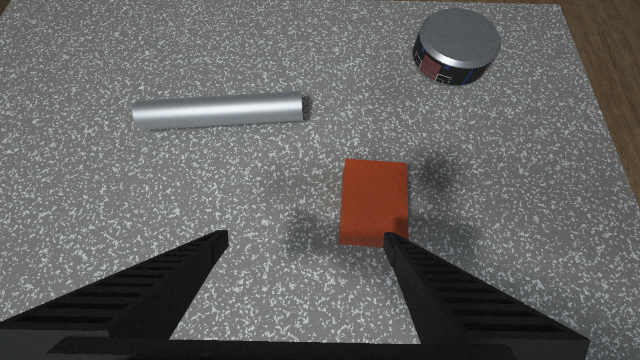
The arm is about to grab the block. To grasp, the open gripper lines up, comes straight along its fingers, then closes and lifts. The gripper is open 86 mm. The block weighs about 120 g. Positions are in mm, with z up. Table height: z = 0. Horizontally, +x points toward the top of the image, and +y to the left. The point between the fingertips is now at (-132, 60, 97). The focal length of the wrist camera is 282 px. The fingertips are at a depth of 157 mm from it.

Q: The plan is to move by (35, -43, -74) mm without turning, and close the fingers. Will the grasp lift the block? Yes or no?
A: Yes

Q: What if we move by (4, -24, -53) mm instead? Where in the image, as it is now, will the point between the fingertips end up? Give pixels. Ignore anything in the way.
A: (342, 245)

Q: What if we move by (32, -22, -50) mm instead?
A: (338, 208)

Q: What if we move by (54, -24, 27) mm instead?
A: (350, 128)

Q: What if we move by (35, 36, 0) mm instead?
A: (247, 181)

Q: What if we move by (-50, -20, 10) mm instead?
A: (346, 344)

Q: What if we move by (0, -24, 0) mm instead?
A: (348, 238)

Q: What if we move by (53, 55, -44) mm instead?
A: (238, 180)

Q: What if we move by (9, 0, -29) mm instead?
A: (308, 233)
